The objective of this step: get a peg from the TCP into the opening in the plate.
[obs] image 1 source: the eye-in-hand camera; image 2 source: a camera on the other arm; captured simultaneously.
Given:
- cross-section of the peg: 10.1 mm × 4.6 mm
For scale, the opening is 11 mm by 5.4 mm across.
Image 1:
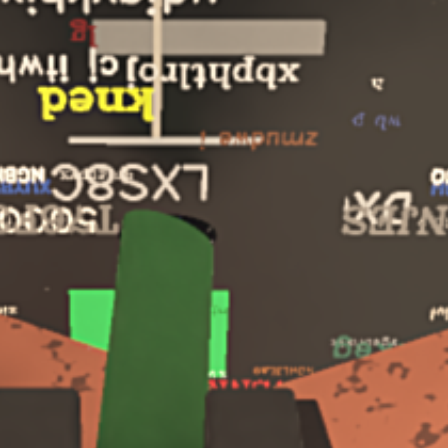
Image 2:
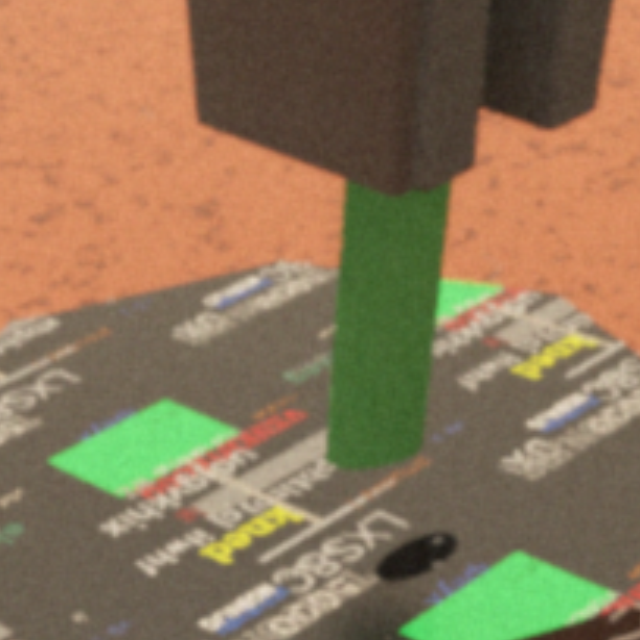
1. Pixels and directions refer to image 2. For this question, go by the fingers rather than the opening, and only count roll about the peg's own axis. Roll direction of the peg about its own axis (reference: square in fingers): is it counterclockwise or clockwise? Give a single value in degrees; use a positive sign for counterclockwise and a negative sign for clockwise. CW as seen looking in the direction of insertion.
-27
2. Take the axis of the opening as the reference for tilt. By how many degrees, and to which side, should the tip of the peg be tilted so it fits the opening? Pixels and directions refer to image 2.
4° to the right
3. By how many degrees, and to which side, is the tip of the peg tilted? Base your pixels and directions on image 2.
4° to the left
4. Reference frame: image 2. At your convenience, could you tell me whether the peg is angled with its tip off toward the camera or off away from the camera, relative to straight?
Away
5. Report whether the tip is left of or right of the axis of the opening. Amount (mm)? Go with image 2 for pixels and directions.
left, 4 mm
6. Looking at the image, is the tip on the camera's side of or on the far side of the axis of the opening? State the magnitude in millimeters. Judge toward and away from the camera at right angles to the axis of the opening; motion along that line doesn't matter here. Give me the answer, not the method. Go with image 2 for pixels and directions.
far side, 4 mm
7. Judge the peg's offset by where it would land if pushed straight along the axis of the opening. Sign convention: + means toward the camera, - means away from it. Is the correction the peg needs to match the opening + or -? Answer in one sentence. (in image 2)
The correction is +.
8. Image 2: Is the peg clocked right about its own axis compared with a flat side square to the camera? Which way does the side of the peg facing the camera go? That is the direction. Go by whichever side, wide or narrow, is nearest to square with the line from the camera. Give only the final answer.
yes
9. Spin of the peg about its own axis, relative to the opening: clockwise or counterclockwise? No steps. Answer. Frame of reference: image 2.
clockwise
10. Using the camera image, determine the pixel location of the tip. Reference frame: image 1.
(168, 235)
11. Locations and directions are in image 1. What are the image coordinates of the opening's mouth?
(167, 235)
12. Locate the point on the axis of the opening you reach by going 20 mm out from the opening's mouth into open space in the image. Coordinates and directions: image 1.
(170, 334)
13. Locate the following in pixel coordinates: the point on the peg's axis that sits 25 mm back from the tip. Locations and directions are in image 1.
(155, 409)
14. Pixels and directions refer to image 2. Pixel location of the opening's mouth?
(417, 556)
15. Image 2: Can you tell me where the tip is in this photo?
(374, 452)
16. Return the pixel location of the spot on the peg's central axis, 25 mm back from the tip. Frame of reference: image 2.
(394, 229)
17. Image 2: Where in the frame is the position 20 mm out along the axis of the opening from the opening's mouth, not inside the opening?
(419, 377)
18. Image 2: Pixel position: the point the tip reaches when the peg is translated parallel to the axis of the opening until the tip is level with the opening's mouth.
(374, 538)
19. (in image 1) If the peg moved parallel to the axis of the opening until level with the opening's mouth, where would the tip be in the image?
(167, 190)
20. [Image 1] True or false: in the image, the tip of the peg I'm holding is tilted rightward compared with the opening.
True
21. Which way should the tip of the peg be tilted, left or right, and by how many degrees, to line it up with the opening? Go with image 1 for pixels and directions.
Left, 4 degrees
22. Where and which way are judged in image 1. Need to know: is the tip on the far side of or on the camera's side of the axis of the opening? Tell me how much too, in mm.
camera's side, 6 mm
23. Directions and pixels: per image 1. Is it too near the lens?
Yes
